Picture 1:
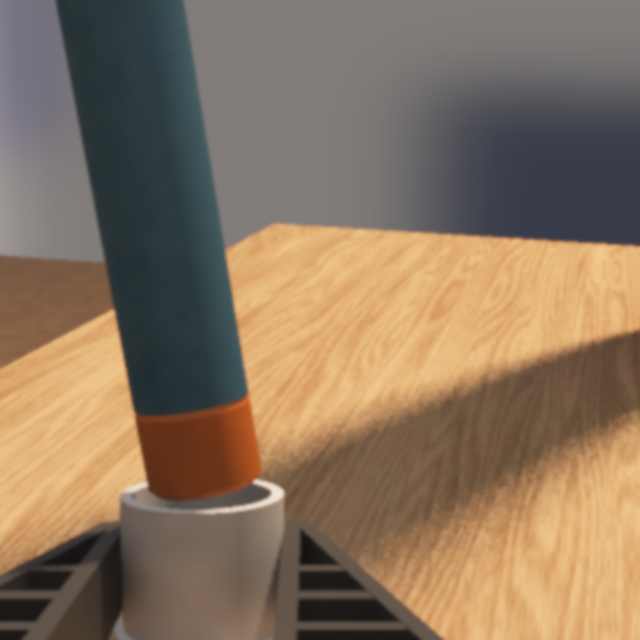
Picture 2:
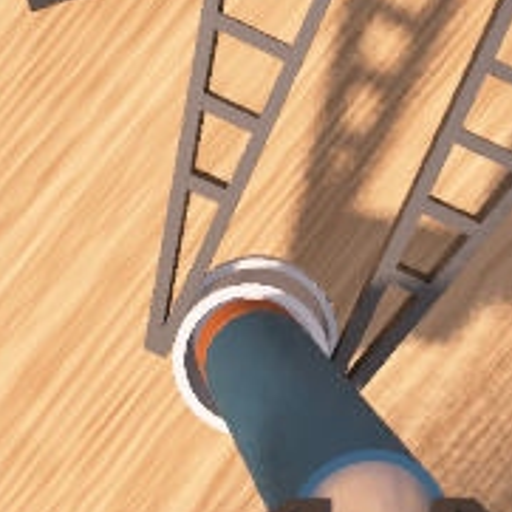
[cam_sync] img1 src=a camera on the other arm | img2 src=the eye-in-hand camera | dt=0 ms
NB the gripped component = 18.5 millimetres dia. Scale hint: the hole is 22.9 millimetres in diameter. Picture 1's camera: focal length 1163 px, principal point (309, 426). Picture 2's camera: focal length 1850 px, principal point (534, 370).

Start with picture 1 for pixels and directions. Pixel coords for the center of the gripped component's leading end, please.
(206, 484)
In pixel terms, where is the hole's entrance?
(202, 493)
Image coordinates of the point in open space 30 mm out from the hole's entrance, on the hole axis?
(199, 309)
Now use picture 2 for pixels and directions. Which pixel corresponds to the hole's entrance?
(251, 361)
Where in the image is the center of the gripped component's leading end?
(251, 350)
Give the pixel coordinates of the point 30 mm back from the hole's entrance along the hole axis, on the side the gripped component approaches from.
(242, 395)
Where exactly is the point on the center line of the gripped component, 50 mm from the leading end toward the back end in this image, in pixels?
(291, 412)
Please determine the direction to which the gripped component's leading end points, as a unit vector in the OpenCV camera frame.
[-0.26, -0.19, 0.95]
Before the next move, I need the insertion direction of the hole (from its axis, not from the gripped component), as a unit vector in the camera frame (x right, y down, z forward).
[-0.10, -0.18, 0.98]
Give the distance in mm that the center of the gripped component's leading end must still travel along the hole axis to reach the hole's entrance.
2.0 mm
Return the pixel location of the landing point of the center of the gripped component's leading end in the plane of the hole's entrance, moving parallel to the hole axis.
(251, 348)
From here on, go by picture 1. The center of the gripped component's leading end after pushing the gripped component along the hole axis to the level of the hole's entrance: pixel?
(206, 496)
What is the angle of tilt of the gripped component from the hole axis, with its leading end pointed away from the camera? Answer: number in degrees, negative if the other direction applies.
3
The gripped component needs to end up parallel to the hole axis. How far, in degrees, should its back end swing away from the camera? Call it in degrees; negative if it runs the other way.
3
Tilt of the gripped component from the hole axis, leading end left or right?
Right
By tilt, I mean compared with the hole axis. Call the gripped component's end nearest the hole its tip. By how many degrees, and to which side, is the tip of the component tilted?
9° to the right
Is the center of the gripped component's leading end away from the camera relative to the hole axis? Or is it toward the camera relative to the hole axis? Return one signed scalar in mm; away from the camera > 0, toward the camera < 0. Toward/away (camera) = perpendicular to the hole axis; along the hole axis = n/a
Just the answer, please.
-2.1
